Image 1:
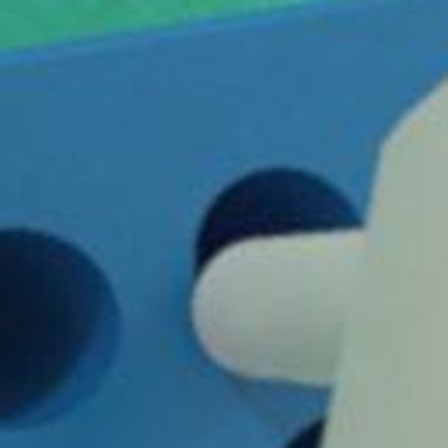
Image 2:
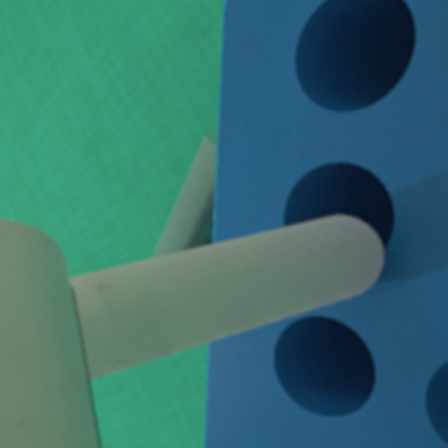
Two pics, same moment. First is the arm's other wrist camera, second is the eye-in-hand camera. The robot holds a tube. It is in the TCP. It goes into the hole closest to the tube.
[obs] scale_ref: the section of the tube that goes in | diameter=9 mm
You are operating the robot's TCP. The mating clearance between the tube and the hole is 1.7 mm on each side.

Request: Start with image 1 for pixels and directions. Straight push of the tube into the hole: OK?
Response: No. Shift the tube 0.0034 m toward the top of the picture and 0.0028 m away from the viewer. Then push it straight in.
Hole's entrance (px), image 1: (285,257)
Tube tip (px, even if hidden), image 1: (257,308)
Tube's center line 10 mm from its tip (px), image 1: (317,309)
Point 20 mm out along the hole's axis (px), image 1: (416,249)
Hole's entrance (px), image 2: (335,218)
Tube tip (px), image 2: (344,255)
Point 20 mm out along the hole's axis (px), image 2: (212,248)
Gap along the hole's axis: 0.0020 m
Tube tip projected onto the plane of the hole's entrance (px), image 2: (355,252)
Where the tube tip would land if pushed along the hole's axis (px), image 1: (246,308)

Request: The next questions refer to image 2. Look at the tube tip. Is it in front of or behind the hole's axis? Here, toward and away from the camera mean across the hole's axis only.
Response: In front

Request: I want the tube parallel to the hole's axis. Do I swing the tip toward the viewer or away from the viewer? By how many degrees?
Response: 0.2 degrees toward

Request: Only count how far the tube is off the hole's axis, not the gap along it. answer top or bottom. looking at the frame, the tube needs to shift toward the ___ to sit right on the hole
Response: top
